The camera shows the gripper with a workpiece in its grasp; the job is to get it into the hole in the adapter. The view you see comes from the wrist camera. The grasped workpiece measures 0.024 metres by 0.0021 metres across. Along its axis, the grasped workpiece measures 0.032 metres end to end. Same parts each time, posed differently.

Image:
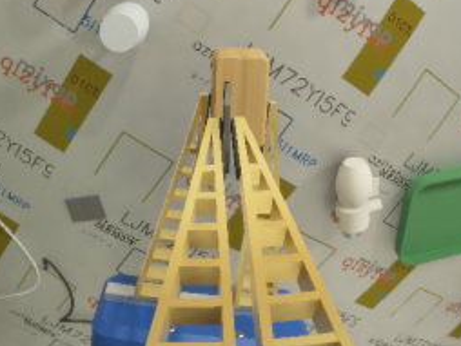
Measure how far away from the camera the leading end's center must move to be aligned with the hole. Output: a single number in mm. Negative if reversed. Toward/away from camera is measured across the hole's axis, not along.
3
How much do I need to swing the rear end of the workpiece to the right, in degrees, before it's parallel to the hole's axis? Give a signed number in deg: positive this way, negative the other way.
5
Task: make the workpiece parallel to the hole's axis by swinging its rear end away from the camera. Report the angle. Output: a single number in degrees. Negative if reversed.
3

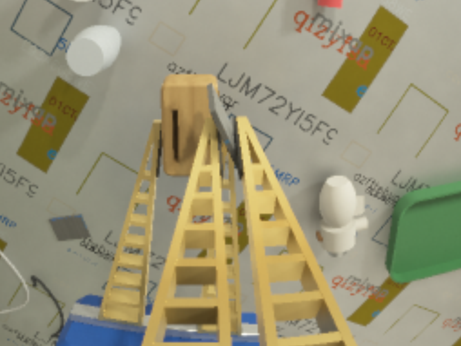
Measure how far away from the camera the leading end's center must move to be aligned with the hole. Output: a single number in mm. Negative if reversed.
15
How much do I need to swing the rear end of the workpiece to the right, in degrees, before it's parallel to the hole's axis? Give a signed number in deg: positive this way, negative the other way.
-1
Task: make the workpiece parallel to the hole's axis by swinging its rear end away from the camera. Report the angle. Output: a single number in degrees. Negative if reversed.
-2

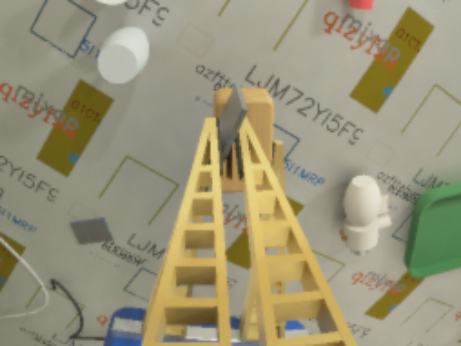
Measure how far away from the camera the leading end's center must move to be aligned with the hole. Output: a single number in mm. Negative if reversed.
19
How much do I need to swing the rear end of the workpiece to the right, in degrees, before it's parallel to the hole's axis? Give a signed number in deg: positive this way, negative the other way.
0
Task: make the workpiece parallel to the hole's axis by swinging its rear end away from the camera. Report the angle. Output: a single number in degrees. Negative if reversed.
1

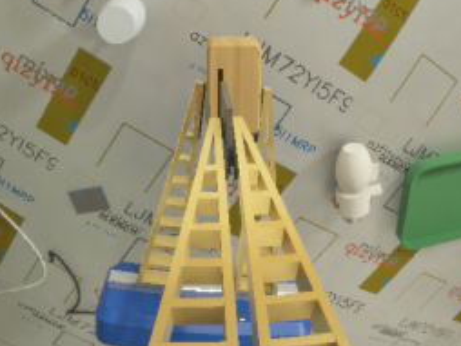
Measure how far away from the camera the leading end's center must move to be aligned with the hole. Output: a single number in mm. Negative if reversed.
0
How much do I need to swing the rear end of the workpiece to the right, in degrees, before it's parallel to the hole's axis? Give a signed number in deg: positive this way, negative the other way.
0
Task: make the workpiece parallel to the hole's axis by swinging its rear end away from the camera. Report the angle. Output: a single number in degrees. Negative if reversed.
0

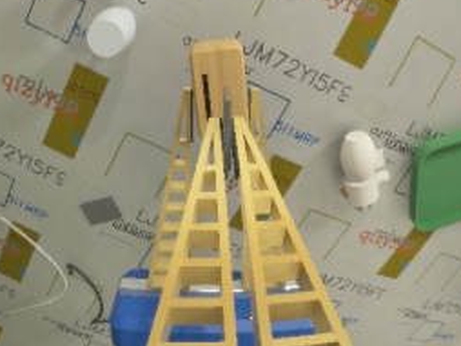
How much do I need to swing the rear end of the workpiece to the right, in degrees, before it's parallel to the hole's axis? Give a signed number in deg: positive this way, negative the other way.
2
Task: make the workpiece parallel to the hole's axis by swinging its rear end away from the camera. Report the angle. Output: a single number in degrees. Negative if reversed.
8

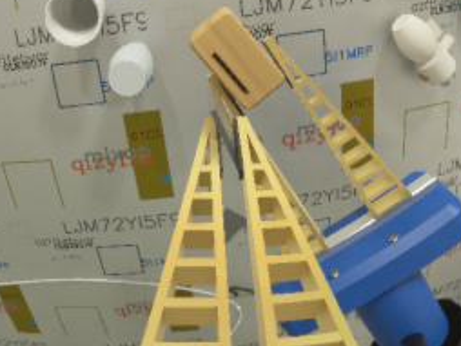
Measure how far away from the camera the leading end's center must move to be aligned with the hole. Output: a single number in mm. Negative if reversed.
-8
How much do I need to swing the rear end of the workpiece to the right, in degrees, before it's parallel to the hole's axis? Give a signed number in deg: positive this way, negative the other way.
0
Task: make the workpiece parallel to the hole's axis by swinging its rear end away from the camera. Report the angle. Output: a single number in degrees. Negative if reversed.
1

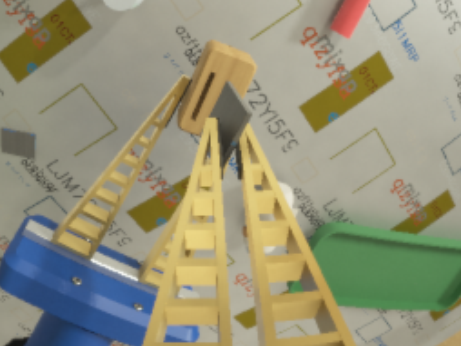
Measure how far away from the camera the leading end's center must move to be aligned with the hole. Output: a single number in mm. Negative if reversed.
3
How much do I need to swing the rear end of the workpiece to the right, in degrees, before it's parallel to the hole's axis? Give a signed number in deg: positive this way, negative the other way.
-6
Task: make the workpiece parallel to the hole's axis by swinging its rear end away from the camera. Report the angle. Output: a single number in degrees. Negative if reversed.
-4

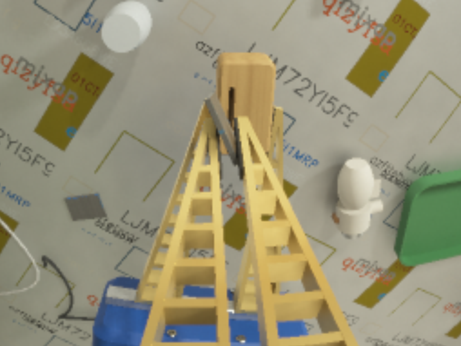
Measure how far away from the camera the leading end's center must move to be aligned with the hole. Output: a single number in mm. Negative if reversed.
2
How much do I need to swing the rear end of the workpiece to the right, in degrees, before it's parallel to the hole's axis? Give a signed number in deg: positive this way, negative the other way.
3
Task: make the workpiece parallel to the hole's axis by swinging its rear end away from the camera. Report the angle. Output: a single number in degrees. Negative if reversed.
14
